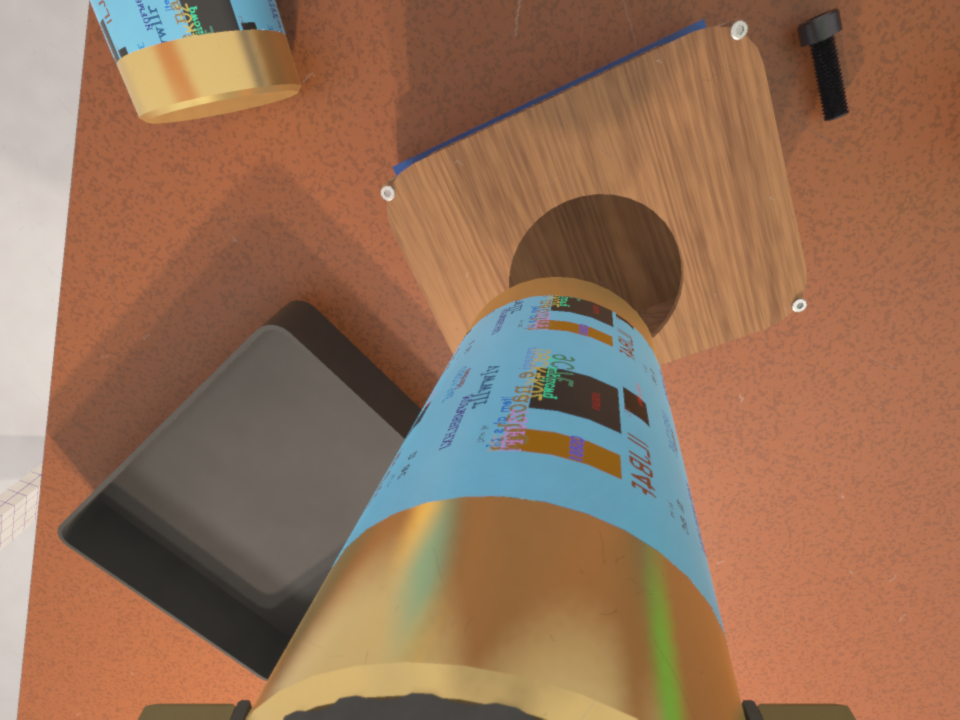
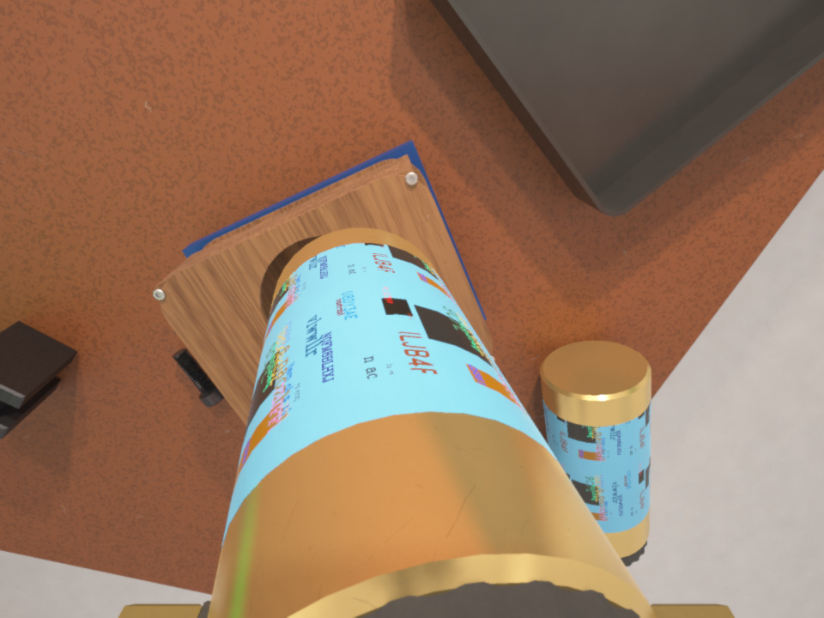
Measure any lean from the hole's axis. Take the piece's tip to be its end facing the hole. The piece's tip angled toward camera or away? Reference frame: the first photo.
away
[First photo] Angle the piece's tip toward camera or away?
toward
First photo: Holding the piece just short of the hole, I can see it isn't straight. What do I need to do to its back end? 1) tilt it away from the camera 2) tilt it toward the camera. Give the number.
1
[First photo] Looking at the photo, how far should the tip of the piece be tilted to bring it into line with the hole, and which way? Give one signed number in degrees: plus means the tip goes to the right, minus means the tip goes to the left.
-7°
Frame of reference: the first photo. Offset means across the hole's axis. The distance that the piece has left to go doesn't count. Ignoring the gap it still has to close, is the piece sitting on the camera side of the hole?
No
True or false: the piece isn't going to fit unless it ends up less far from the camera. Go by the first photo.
True
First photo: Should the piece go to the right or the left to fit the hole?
It should go to the right.
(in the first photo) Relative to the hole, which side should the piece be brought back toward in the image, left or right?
Right
